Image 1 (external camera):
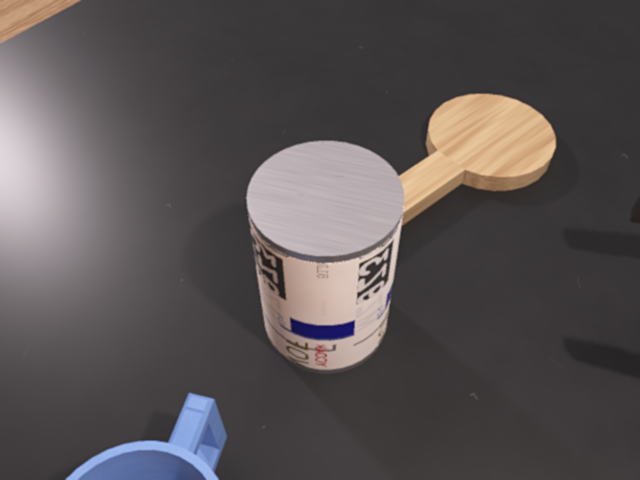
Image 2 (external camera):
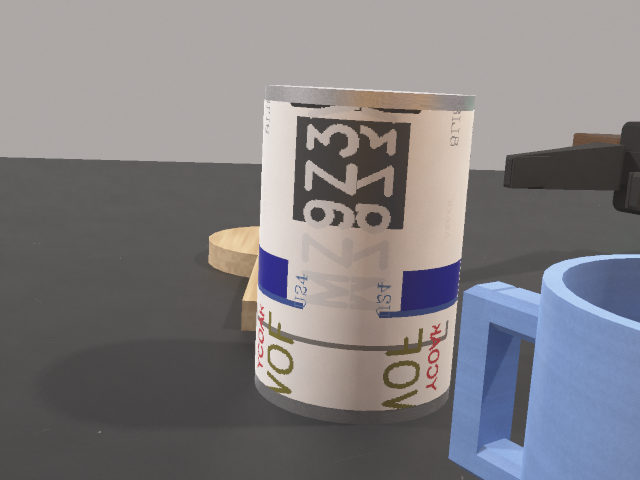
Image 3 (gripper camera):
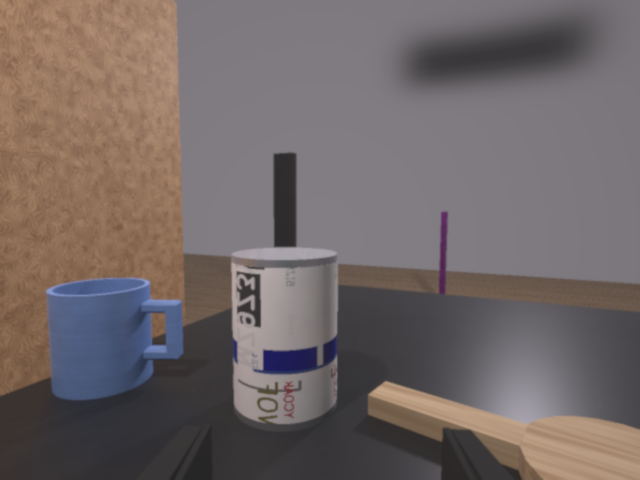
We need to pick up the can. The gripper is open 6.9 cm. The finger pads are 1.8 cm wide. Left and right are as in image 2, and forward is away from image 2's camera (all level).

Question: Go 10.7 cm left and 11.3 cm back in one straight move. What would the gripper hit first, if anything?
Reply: The can
